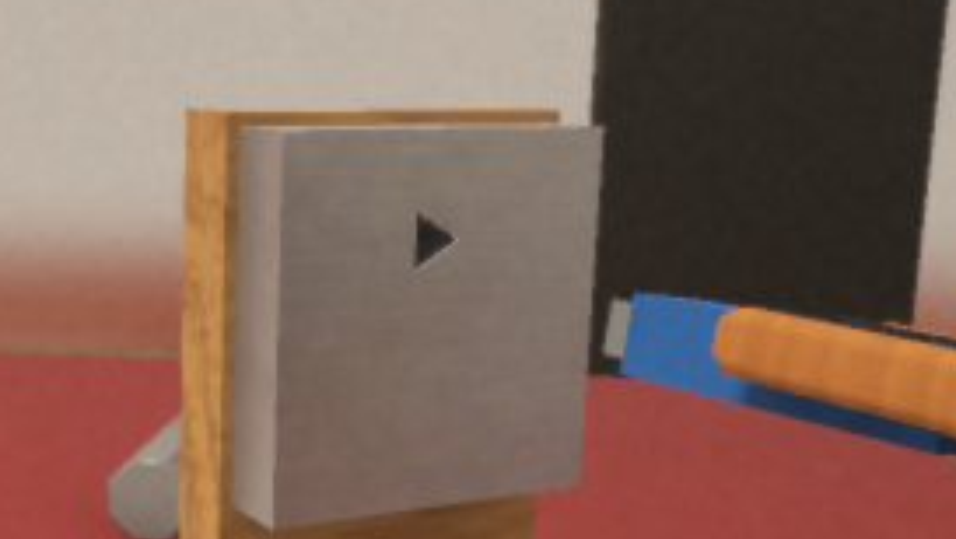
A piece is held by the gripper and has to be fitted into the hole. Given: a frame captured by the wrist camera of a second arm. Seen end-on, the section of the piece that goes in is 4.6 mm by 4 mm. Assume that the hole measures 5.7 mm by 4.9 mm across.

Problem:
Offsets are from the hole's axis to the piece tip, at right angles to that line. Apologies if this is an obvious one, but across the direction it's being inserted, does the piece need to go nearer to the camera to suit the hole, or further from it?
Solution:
nearer
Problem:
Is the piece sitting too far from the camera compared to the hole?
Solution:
Yes
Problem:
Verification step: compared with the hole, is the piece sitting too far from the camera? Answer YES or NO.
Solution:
YES
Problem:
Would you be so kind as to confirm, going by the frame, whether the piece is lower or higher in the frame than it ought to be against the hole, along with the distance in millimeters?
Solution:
Lower, 4.1 mm
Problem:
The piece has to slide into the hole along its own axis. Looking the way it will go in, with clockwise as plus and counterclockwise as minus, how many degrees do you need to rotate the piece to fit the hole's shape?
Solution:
-8°
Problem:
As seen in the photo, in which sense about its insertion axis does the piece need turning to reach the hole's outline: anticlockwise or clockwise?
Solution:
anticlockwise
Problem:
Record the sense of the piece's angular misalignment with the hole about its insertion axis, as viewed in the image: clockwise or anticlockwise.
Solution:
clockwise
